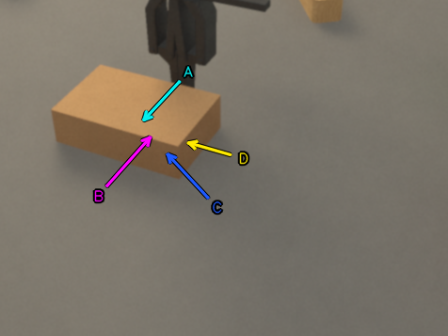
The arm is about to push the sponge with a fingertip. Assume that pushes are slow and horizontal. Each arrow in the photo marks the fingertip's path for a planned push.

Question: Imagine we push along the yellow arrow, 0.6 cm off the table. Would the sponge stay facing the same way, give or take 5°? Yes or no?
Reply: Yes
